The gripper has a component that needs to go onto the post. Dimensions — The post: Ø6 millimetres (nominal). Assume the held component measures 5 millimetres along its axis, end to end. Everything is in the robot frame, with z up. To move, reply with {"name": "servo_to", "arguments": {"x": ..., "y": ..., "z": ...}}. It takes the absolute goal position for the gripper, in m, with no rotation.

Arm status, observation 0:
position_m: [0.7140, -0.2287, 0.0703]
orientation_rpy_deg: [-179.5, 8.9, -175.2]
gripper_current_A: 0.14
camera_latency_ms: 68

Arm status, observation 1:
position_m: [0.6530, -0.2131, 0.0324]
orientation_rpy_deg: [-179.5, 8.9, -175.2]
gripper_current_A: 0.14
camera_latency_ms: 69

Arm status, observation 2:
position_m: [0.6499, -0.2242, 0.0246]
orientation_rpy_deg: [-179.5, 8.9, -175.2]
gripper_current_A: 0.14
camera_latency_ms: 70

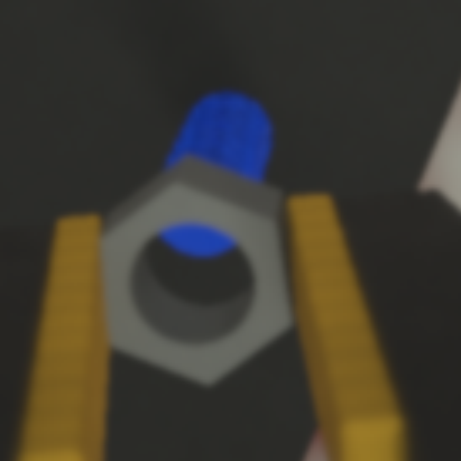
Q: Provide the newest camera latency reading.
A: 70 ms

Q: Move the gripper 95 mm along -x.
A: {"name": "servo_to", "arguments": {"x": 0.5549, "y": -0.2242, "z": 0.0246}}

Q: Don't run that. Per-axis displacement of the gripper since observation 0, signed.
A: [-0.0641, 0.0045, -0.0457]
